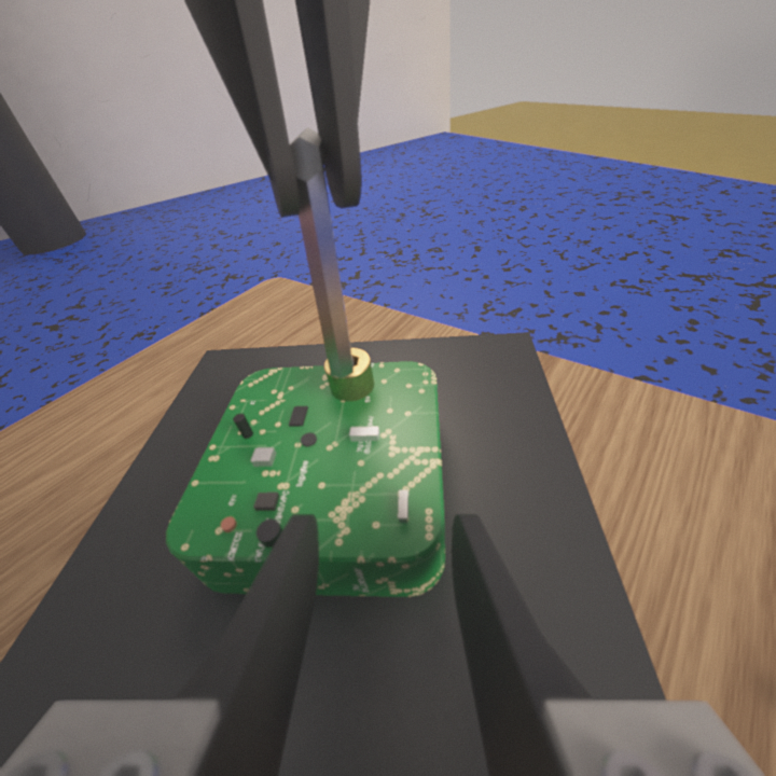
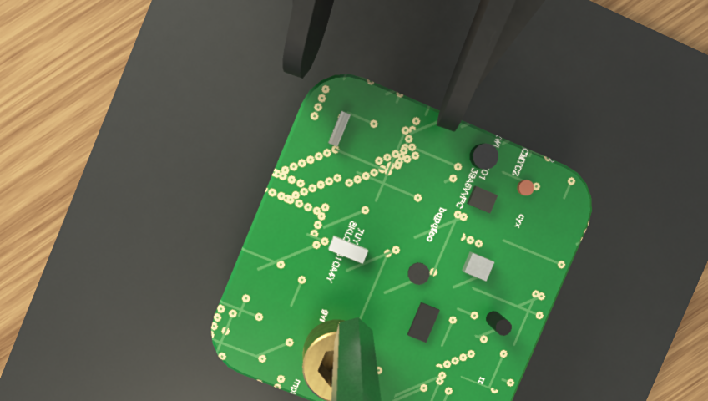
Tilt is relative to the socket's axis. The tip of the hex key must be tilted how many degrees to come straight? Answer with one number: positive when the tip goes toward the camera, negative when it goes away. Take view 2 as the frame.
-2.5°
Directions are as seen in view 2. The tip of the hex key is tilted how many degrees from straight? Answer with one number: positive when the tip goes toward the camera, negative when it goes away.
+2.5°
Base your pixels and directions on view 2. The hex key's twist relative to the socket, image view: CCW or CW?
CCW
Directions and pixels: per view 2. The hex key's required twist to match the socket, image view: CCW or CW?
CW
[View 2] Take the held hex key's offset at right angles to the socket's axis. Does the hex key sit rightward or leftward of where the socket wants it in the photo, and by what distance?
Rightward, 4.8 mm
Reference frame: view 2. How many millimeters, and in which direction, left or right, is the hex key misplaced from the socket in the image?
4.8 mm, right
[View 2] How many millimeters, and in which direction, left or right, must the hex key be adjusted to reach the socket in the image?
4.8 mm, left
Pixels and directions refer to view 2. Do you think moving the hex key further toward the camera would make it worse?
Yes
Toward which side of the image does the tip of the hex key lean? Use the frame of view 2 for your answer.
Right
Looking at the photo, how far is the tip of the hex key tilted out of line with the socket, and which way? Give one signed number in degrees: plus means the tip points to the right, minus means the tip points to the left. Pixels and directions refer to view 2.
3.9°
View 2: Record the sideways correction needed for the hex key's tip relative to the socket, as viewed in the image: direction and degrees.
Left, 3.9°
